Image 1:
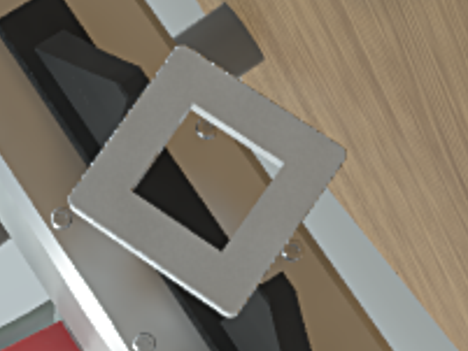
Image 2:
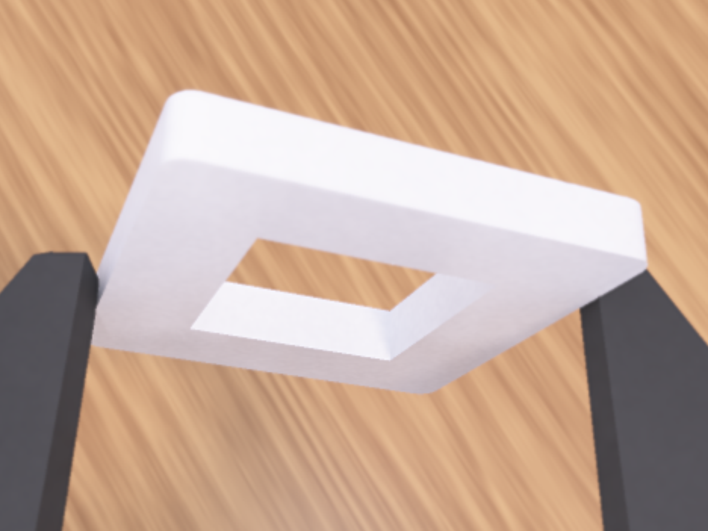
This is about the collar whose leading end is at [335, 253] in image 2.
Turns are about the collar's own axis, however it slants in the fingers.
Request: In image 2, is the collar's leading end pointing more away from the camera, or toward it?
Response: away

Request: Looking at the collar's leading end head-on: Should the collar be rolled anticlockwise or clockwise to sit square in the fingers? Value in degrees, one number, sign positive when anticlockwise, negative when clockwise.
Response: -22

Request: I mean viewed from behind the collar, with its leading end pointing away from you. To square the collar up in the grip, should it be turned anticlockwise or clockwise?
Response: anticlockwise
